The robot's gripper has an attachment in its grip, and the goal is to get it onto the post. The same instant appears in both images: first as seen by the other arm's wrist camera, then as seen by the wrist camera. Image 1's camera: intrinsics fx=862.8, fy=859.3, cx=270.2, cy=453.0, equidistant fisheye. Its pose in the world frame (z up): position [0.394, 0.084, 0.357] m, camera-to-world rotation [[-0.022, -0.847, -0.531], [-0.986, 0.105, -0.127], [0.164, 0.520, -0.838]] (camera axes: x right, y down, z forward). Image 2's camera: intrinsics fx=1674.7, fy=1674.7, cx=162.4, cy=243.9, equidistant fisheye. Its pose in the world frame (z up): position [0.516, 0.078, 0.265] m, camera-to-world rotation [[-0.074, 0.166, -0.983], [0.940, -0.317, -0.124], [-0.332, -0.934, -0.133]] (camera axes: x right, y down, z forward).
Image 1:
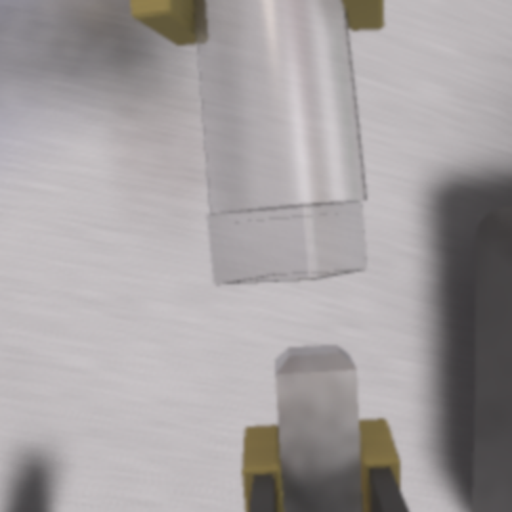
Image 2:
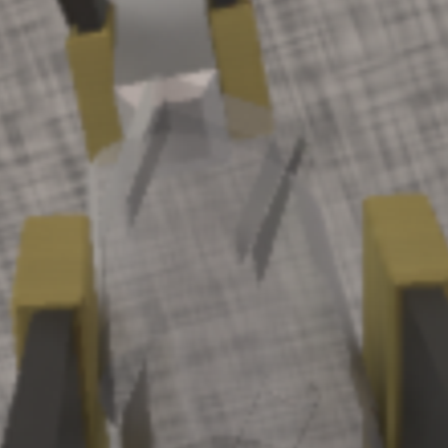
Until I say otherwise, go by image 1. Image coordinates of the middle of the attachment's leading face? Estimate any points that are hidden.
(292, 276)

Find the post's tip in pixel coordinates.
(313, 350)

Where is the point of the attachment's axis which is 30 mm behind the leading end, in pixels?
(272, 58)

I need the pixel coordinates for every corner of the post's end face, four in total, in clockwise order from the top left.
(288, 347), (336, 344), (339, 353), (289, 356)

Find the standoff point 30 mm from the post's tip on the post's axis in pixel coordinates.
(300, 130)

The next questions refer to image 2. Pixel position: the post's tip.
(174, 133)

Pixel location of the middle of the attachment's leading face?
(200, 166)

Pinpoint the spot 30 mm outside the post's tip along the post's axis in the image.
(182, 251)

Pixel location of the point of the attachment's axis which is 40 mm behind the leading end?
(235, 370)

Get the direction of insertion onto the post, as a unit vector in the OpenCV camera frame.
[-0.02, -0.40, 0.91]

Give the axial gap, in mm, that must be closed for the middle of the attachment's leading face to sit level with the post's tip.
10.2 mm

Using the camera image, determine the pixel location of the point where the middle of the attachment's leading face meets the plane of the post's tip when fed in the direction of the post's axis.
(196, 130)

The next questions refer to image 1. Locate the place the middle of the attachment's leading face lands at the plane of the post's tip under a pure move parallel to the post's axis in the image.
(296, 350)

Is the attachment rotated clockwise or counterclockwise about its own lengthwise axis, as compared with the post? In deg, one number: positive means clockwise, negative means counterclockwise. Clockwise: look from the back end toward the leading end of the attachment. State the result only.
+31

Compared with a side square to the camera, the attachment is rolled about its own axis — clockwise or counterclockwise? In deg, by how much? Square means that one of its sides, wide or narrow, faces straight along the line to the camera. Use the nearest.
Clockwise, 30°

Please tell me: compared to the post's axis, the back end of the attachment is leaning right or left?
Left

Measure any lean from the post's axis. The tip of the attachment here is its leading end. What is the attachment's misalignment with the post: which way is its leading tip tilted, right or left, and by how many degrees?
Right, 2 degrees

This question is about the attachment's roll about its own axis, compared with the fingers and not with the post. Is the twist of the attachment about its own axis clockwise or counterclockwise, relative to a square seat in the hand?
Clockwise

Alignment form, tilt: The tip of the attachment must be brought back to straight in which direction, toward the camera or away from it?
The tip must be brought back 2° away from the camera.

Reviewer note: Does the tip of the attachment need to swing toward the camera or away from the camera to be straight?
The tip needs to swing 2° away from the camera.

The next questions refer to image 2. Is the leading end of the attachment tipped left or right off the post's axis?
Left
